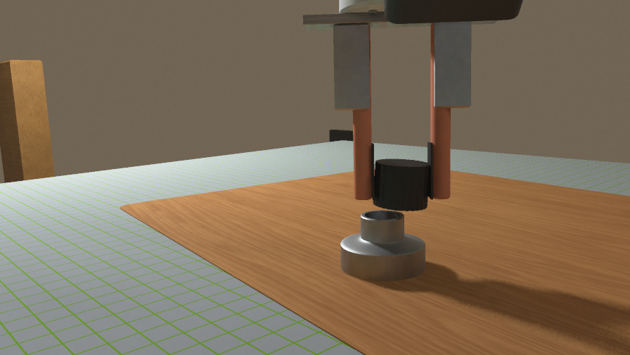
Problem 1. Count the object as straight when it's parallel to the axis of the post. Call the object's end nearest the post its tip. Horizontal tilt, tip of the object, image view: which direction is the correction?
Right
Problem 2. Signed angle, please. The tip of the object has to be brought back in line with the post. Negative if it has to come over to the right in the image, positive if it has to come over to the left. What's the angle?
-4°
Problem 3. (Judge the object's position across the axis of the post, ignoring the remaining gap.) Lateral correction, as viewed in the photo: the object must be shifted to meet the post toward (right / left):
Left
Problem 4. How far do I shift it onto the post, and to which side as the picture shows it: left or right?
11 mm to the left
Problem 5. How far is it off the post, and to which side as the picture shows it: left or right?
11 mm to the right
